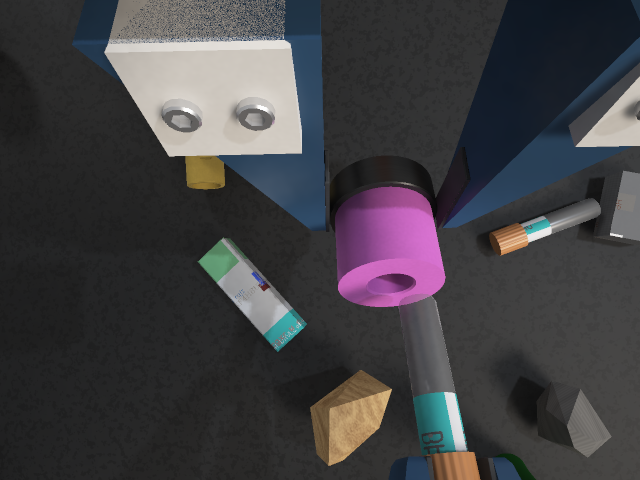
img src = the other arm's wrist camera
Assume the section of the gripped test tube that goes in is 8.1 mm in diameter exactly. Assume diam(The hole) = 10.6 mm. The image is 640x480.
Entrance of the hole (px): [390, 285]
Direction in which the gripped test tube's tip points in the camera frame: [-0.05, -0.85, 0.52]
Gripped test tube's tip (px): [416, 300]
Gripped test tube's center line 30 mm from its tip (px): [444, 453]
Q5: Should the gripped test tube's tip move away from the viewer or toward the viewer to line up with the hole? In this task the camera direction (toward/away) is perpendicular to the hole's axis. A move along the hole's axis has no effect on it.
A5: Away
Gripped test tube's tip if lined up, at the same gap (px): [393, 306]
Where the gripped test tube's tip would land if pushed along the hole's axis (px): [413, 279]
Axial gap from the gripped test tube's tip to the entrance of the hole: 5.4 mm
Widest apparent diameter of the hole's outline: 46 px
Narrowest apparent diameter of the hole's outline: 20 px
